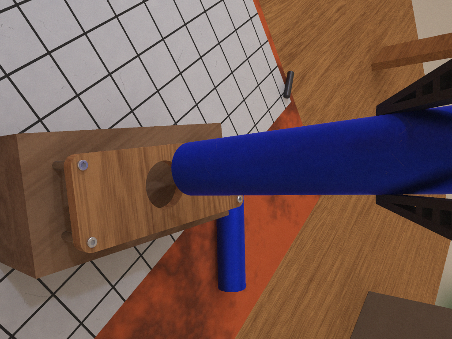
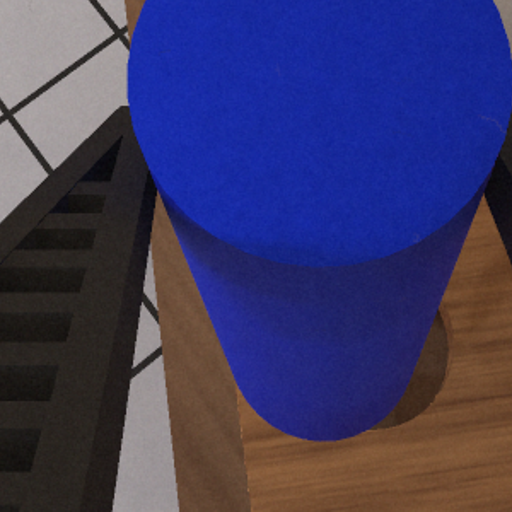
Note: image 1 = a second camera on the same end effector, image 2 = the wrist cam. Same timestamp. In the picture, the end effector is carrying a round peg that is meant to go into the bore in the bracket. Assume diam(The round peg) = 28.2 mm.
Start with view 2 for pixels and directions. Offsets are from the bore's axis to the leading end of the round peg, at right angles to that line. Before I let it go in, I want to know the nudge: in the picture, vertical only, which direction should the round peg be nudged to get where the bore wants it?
Up
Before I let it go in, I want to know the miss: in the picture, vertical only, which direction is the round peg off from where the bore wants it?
Down
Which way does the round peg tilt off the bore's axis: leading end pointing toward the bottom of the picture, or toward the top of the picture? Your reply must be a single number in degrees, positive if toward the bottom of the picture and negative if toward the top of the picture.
0.3
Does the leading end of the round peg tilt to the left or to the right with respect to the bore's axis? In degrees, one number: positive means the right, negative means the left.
2.9
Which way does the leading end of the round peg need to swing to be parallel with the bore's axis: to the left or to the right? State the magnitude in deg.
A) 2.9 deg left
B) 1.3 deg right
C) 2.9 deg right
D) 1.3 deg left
A
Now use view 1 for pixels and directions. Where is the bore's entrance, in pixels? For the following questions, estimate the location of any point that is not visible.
[165, 184]
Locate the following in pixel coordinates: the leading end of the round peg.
[191, 168]
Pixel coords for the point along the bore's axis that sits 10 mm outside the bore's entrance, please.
[177, 185]
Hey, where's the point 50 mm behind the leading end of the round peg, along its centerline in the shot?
[270, 163]
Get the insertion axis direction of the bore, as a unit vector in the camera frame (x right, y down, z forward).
[-0.75, 0.00, 0.66]
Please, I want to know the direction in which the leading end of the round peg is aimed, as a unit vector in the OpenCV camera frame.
[-0.75, 0.05, 0.66]
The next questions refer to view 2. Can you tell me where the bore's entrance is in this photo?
[368, 338]
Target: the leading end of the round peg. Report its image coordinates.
[321, 340]
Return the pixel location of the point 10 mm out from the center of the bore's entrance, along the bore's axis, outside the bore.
[373, 329]
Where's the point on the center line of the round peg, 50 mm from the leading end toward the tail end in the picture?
[320, 274]
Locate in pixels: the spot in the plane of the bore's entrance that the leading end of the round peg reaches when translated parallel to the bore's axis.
[313, 364]
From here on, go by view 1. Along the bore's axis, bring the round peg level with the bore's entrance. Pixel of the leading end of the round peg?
[160, 168]
